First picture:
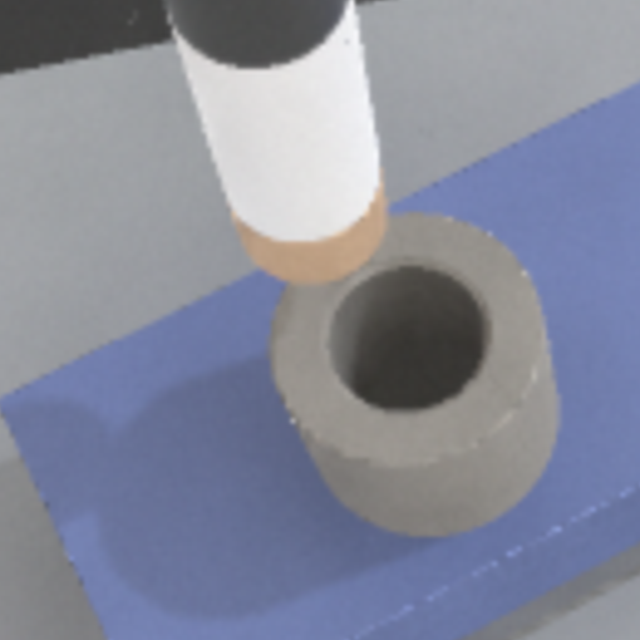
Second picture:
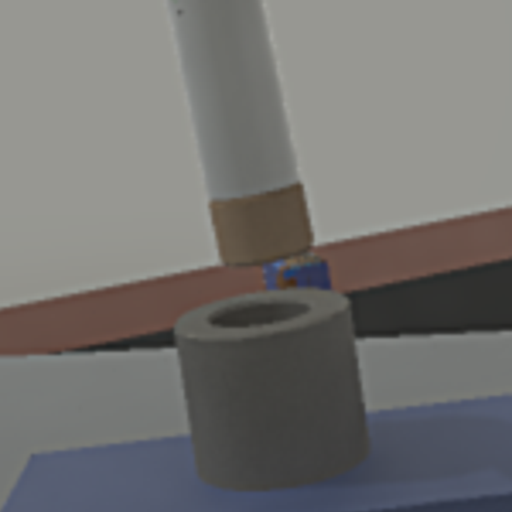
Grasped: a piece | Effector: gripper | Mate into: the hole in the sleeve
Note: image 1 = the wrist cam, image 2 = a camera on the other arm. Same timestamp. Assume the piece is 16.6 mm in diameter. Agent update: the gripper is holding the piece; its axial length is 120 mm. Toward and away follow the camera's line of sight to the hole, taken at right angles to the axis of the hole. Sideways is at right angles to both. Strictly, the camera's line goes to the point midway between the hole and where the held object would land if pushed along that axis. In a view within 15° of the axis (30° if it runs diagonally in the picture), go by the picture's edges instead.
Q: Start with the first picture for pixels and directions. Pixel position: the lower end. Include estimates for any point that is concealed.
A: [313, 219]
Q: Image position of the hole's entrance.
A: [406, 335]
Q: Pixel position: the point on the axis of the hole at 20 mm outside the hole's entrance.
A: [381, 263]
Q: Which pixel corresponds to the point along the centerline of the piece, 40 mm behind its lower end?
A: [269, 37]
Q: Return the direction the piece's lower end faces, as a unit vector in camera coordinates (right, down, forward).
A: [-0.06, 0.38, 0.92]
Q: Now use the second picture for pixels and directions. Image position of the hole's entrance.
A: [261, 311]
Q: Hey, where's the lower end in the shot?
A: [268, 256]
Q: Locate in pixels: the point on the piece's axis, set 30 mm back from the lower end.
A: [232, 85]
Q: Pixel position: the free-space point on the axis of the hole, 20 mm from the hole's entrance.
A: [244, 202]
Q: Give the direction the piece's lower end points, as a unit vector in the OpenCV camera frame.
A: [0.21, 0.98, 0.04]
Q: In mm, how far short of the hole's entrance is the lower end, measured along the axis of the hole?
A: 12 mm
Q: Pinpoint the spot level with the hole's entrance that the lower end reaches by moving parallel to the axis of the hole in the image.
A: [279, 326]
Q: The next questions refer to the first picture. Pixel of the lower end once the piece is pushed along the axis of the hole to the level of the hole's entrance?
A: [331, 265]
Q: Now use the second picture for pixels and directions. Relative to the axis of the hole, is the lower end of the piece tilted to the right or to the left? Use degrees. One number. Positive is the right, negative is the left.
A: 3.2
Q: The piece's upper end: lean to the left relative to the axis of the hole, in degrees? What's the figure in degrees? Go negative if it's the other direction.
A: 3.2
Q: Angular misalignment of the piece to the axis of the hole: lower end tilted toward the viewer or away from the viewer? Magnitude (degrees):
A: toward, 2.2°
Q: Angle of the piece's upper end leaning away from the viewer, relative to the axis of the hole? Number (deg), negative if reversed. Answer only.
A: 2.2
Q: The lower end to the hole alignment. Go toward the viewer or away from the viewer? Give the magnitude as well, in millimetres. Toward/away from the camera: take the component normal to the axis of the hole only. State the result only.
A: away, 13 mm
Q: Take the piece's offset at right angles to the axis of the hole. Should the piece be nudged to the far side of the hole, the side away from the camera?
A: Yes
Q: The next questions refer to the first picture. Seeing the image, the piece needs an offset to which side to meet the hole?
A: The right
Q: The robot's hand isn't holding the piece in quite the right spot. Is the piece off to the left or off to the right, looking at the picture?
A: It's off to the left.
